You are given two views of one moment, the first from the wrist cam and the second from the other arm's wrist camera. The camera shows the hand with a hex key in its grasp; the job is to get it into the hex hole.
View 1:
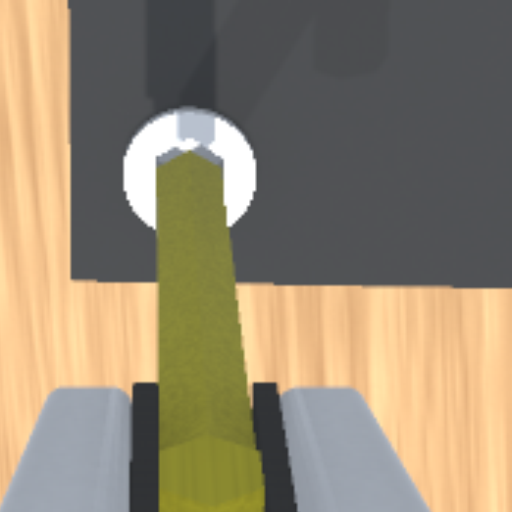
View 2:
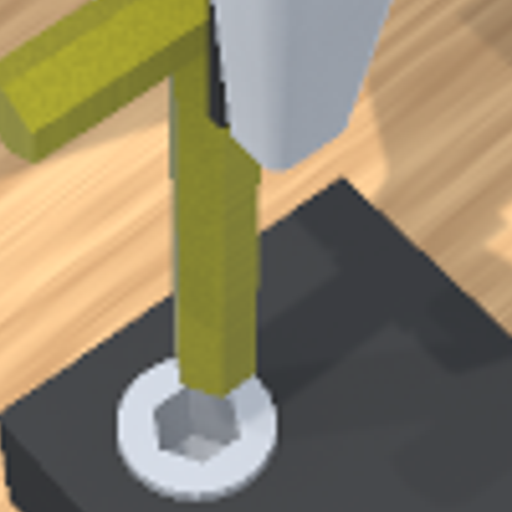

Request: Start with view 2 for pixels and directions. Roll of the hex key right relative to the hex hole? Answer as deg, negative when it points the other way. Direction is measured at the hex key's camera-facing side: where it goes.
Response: 0
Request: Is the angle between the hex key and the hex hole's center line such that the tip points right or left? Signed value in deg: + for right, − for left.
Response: -1
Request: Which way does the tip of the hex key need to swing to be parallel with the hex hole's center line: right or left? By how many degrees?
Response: 1 degree right
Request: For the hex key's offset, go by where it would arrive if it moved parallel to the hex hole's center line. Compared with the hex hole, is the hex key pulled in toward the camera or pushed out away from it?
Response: Pushed out
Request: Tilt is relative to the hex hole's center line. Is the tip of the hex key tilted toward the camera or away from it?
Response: away
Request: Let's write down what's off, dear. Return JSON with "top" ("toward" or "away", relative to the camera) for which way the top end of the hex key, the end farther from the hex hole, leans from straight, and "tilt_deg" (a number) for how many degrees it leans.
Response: {"top": "toward", "tilt_deg": 2}
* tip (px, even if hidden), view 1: [188, 183]
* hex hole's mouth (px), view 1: [189, 175]
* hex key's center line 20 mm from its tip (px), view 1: [194, 278]
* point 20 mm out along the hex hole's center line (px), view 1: [187, 262]
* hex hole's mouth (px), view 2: [196, 423]
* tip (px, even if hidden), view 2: [214, 364]
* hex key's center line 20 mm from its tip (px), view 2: [214, 236]
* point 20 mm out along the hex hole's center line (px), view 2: [189, 297]
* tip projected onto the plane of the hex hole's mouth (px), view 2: [216, 408]
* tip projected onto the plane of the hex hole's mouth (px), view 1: [189, 155]
